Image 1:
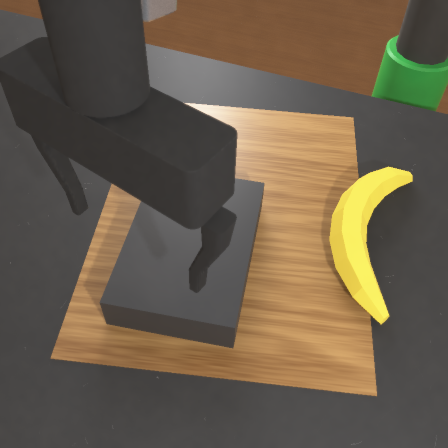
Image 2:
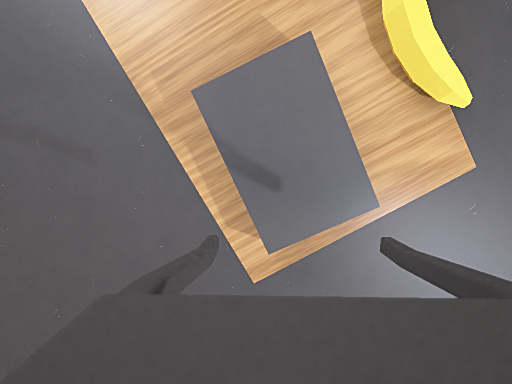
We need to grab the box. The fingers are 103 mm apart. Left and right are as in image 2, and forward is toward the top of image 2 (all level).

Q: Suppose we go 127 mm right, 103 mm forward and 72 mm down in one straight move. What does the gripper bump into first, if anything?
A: The box
